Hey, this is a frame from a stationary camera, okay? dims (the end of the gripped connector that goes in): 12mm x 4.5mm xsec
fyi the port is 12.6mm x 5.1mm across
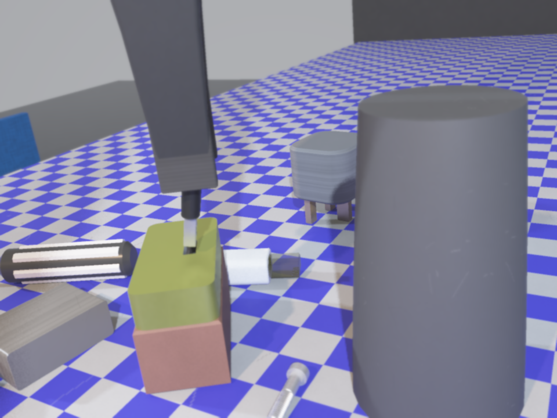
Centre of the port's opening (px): (190,247)
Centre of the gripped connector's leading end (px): (190,240)
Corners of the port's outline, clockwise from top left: (185,241), (197,239), (195,253), (182,255)
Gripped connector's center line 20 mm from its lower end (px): (191,191)
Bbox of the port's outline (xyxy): [182, 239, 197, 255]
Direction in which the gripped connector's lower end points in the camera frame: [-0.08, 0.93, 0.36]
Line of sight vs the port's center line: 65 degrees
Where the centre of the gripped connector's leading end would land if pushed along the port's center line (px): (192,251)

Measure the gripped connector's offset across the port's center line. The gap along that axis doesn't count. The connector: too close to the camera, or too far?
Too close

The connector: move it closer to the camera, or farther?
Farther

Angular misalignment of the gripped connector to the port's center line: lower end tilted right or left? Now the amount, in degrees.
Left, 10 degrees

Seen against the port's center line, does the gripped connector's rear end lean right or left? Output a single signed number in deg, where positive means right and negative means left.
+10

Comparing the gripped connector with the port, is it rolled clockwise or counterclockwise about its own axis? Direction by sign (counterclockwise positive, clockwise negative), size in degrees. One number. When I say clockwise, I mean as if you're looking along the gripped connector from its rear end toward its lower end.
0
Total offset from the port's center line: 4.6 mm
